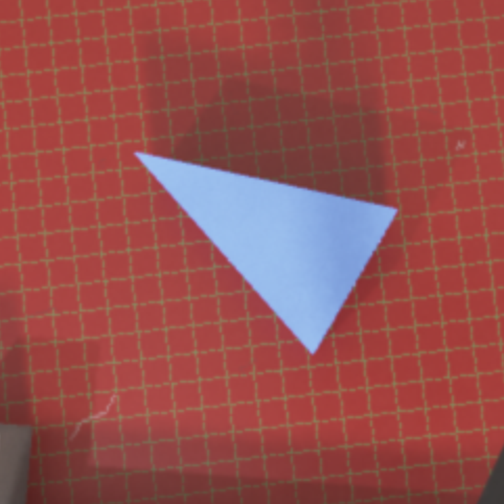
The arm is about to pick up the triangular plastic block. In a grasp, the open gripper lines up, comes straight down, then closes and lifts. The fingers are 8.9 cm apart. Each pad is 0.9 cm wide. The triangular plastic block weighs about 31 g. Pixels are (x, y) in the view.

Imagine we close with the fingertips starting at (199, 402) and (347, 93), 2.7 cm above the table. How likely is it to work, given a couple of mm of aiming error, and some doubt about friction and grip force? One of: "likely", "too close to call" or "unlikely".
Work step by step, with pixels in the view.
Way in: clear.
Between the pads: nothing. They close 0.4 cm short of it.
Answer: unlikely
